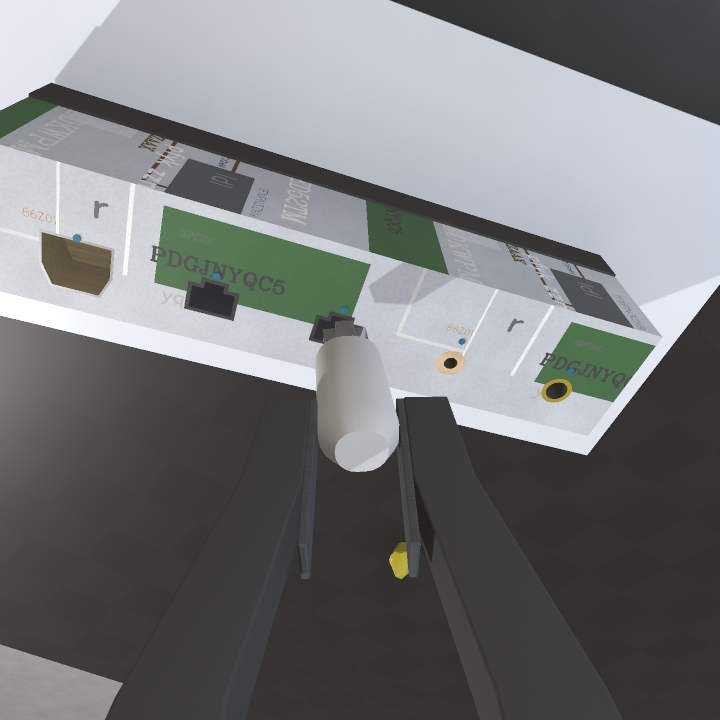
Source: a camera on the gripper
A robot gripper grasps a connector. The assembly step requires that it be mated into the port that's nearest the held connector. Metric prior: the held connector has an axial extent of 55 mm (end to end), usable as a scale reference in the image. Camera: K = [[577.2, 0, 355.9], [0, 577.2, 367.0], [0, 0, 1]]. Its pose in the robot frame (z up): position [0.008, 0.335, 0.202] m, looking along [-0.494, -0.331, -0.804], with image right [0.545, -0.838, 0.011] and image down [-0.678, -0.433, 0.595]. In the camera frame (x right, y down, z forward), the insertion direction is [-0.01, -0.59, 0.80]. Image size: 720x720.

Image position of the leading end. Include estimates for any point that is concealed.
[344, 338]

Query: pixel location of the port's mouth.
[335, 333]

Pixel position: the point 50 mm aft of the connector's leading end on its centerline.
[359, 436]

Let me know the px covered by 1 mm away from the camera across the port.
2.8

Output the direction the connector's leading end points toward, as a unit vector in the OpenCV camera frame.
[-0.08, -0.44, 0.90]

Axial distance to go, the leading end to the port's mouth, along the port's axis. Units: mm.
9 mm

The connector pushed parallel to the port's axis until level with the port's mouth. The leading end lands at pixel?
[344, 320]

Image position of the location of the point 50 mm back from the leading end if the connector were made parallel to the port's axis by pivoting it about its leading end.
[343, 472]

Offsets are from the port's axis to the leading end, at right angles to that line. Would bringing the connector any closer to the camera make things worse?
Yes

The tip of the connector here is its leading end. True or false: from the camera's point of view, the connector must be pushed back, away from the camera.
True

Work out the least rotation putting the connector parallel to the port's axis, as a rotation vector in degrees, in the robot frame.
[2, -11, 0]

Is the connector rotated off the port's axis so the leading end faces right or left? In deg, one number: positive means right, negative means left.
-4

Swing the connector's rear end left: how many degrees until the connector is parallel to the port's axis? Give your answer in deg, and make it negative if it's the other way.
4

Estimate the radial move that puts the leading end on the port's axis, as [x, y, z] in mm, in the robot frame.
[-5.1, -0.2, 0.0]

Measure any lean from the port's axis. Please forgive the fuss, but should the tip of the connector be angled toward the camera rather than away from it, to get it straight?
Yes

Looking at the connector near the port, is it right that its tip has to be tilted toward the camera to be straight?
Yes

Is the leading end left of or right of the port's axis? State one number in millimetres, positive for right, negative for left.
3

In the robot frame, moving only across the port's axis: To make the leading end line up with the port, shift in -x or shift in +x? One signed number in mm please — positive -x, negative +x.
5

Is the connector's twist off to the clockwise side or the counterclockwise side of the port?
counterclockwise

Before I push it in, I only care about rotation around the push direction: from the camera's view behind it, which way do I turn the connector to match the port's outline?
Clockwise
